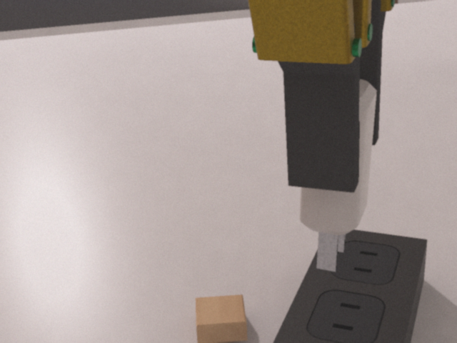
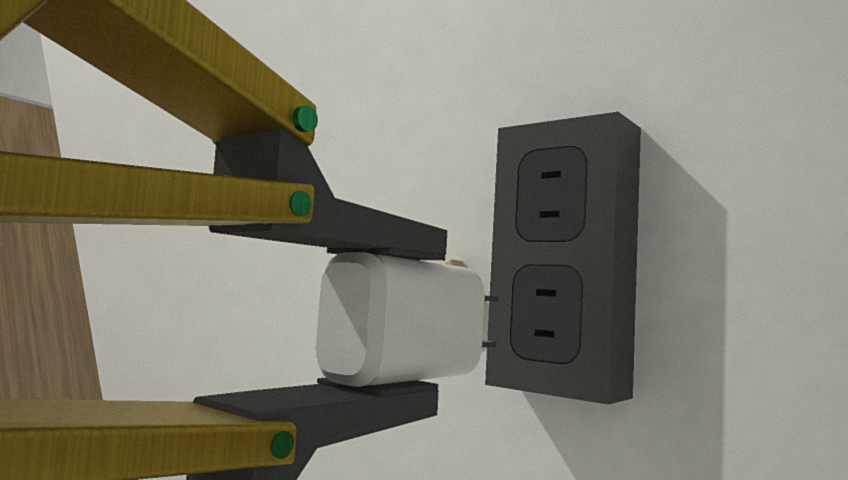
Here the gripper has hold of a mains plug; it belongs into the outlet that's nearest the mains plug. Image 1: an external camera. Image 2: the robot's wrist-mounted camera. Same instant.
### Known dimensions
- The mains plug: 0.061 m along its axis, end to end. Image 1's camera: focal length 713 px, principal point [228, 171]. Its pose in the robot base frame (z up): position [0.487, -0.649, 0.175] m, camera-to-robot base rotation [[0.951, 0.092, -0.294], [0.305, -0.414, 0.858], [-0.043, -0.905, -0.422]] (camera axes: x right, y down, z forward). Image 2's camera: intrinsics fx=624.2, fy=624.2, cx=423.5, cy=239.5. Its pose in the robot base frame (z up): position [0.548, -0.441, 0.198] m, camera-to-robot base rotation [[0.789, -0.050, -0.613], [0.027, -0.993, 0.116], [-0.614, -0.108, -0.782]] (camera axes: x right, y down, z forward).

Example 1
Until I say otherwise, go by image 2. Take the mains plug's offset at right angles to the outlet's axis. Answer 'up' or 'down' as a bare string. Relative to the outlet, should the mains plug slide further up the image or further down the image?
up
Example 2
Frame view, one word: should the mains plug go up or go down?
up
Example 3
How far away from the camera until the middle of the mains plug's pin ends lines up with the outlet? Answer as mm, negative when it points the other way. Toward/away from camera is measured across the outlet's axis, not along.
-6
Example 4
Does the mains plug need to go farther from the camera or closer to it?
Closer to the camera, by 6 mm.
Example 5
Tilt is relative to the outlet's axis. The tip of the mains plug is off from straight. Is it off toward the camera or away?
away
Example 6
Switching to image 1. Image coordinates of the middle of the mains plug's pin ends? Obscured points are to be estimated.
[330, 260]
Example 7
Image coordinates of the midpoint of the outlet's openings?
[346, 316]
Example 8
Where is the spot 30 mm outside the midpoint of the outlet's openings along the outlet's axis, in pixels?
[349, 243]
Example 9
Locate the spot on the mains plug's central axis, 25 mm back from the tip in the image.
[334, 194]
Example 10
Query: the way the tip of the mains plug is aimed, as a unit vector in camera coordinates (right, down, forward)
[0.01, 0.90, 0.43]
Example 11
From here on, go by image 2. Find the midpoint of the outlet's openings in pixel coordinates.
[545, 313]
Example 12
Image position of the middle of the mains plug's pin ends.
[488, 320]
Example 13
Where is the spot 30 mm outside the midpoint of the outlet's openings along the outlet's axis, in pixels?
[494, 311]
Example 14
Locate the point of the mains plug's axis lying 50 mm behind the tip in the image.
[375, 318]
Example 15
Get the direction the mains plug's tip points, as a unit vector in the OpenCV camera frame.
[0.59, 0.11, 0.80]
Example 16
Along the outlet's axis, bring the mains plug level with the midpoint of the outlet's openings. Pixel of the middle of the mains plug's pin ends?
[529, 321]
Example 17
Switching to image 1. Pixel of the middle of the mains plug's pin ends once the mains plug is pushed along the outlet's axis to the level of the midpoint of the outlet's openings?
[329, 318]
